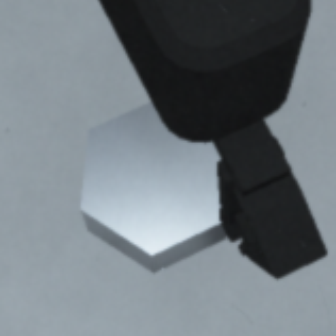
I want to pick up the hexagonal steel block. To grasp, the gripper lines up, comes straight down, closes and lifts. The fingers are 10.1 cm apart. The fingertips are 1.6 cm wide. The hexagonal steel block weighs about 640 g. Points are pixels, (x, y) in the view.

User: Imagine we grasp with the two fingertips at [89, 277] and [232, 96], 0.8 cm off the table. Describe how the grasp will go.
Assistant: It's held firmly, and lifts cleanly.
